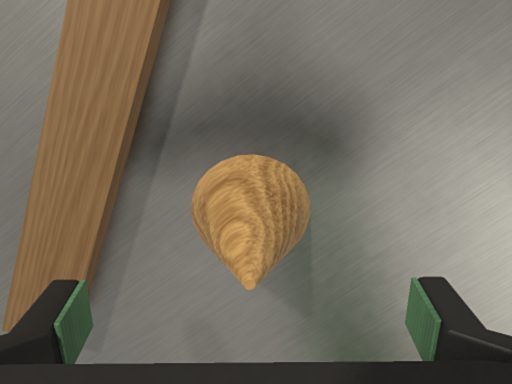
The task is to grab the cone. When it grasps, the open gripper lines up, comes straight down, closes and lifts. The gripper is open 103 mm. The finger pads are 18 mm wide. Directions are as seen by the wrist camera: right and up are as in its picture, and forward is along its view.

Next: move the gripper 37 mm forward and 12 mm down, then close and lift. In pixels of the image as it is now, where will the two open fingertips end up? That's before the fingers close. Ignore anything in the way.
(123, 310) and (377, 308)

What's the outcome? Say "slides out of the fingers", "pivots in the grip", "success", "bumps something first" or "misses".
misses

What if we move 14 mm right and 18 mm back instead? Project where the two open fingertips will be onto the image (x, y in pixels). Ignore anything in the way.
(116, 318) and (477, 315)

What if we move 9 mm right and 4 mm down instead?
(118, 315) and (436, 313)

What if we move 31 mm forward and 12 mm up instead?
(118, 253) and (381, 251)

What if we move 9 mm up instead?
(90, 275) and (407, 273)

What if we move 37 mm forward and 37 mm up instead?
(122, 190) and (378, 188)

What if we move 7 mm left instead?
(68, 303) and (386, 300)
